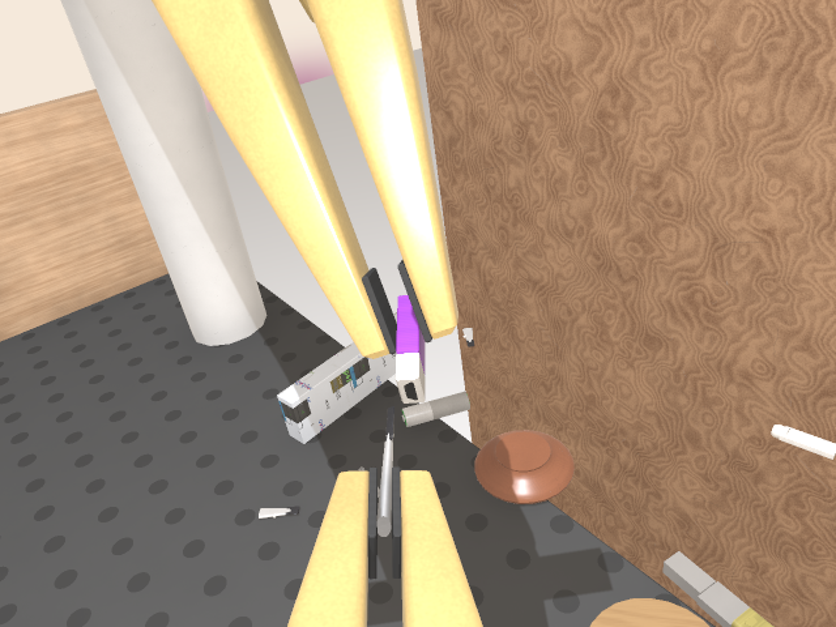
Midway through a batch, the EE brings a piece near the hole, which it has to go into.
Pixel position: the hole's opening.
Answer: [410, 391]
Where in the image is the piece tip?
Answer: [391, 413]
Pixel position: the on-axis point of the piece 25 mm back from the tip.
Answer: [384, 517]
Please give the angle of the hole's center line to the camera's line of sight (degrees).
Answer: 57°
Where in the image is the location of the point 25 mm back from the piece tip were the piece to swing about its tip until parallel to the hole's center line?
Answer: [387, 521]
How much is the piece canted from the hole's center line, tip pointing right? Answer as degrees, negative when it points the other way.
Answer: +2
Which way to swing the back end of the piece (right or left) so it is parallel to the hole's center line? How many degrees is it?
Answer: right, 2°
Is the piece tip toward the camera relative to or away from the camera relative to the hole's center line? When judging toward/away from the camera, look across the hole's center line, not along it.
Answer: away
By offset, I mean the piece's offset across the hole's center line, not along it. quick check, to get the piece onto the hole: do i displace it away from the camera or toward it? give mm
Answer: toward the camera, 8.7 mm
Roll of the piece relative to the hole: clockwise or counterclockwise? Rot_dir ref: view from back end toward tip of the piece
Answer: clockwise
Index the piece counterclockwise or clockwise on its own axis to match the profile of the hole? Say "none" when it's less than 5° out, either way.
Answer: counterclockwise
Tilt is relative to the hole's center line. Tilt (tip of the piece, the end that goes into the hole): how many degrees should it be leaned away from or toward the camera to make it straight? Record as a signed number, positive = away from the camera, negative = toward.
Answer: -4°
